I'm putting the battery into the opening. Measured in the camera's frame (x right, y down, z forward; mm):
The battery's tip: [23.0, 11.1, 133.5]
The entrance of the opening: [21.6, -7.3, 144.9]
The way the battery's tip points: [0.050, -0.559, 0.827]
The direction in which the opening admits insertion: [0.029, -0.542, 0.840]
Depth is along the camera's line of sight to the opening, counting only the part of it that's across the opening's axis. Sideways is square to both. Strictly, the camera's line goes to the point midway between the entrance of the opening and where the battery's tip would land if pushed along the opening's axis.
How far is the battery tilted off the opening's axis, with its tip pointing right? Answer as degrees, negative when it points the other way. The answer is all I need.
1
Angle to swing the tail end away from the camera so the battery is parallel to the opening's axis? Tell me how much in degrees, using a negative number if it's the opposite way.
-1
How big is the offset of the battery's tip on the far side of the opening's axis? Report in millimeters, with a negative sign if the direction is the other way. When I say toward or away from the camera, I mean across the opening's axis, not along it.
9.5
